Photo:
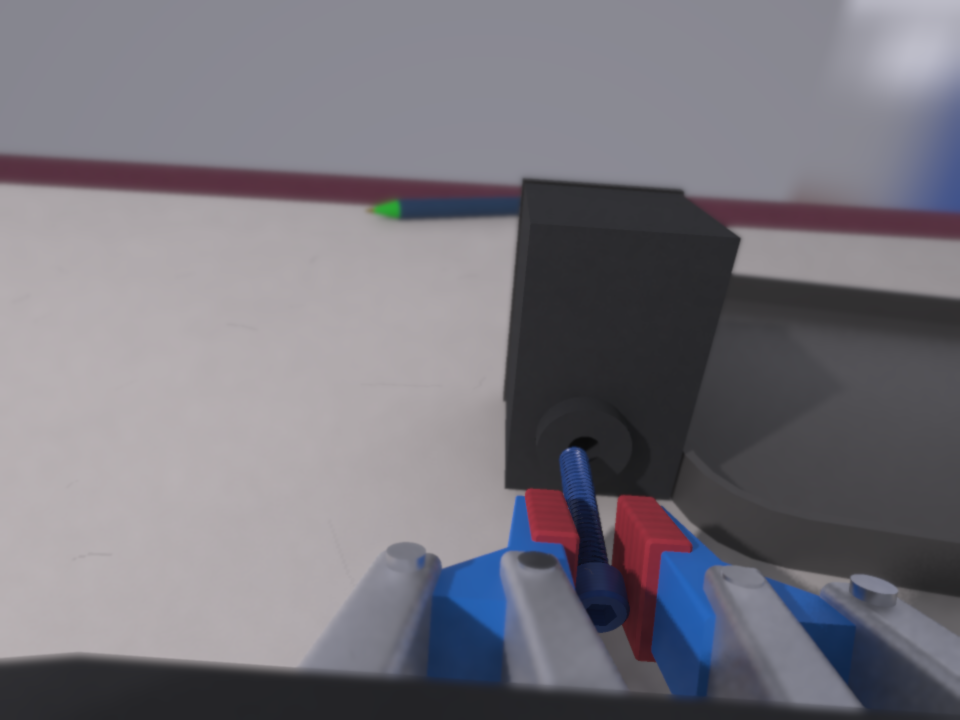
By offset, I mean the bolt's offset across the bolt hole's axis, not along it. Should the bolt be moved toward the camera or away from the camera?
away from the camera
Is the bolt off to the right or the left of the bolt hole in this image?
The left
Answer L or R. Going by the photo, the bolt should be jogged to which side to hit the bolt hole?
R
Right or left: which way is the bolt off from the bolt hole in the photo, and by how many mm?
Left, 2.5 mm
